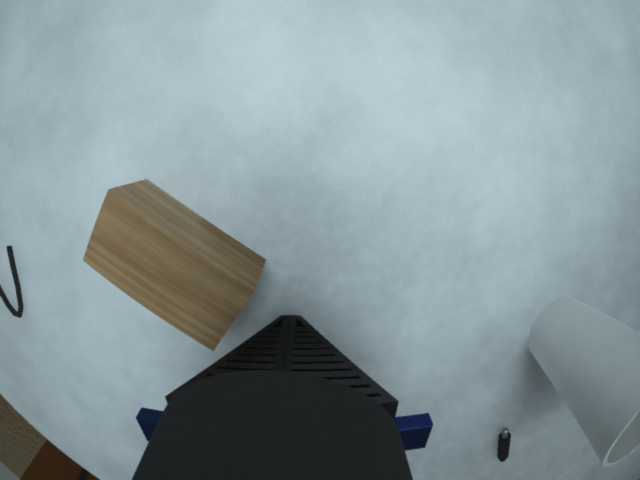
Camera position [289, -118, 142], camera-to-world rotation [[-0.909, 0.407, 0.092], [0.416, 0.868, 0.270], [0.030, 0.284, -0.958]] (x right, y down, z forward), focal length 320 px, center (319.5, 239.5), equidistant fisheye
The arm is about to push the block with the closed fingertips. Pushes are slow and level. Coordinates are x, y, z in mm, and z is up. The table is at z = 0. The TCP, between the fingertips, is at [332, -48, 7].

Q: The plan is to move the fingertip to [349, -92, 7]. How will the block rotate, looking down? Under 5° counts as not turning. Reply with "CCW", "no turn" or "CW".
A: CCW
